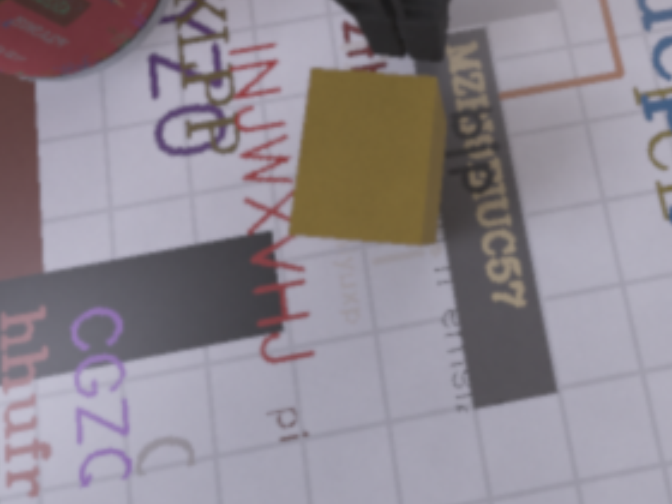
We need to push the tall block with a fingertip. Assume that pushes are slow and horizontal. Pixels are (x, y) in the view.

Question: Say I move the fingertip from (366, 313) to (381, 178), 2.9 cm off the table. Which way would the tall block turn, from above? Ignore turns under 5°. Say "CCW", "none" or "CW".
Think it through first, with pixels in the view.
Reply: In the view, it goes mostly up.
The center of mass is at (382, 168).
The push's line passes through the center of mass.
Pushing up, through the center of mass, slides it with almost no turn.
Answer: none
